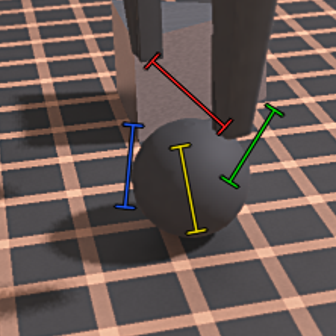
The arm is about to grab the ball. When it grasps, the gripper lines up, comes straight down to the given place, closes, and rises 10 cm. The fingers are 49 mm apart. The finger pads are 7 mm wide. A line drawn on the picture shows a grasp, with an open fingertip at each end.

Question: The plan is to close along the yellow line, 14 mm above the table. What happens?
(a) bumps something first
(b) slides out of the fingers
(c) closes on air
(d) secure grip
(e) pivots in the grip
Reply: d
